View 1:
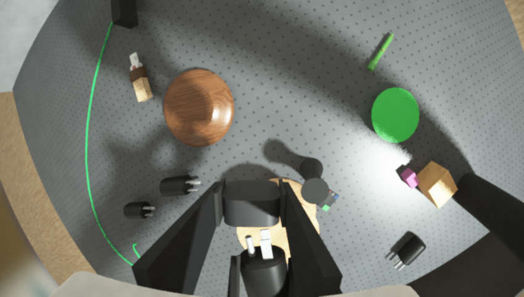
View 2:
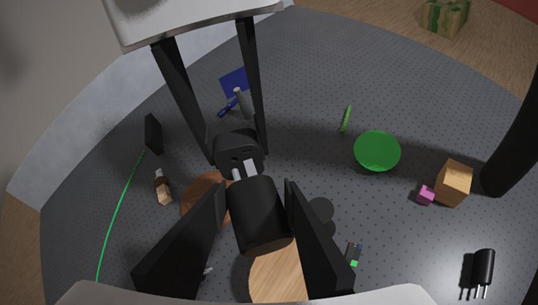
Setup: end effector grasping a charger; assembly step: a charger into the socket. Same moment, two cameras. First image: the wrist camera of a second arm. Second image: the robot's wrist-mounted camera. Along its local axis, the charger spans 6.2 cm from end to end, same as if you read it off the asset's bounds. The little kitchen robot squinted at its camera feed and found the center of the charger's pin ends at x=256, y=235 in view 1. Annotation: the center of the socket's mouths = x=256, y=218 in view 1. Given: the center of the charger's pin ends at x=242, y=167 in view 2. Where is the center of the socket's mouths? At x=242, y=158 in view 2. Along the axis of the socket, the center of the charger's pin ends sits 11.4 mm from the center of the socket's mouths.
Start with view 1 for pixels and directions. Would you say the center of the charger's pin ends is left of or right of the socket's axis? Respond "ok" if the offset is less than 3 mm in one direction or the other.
ok
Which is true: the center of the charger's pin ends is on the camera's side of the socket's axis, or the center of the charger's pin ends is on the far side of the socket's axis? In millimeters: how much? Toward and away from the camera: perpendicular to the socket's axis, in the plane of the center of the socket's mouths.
Camera's side, 3.3 mm
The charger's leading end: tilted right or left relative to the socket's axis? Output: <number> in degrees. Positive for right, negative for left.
-9
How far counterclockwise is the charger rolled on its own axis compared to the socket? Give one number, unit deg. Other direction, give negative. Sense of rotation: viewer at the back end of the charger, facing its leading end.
0
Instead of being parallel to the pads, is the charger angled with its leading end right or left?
Left
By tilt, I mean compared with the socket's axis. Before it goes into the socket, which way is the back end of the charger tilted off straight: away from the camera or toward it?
The back end is tilted 2° away from the camera.
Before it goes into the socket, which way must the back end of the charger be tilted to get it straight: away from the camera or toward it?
The back end must be tilted 2° toward the camera.
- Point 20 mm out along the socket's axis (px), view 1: x=256, y=243
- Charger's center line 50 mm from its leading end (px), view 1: x=267, y=286
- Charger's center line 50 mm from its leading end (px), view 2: x=263, y=231
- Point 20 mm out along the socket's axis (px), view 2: x=244, y=179
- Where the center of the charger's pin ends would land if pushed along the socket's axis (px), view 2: x=241, y=155
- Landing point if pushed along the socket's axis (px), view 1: x=256, y=220
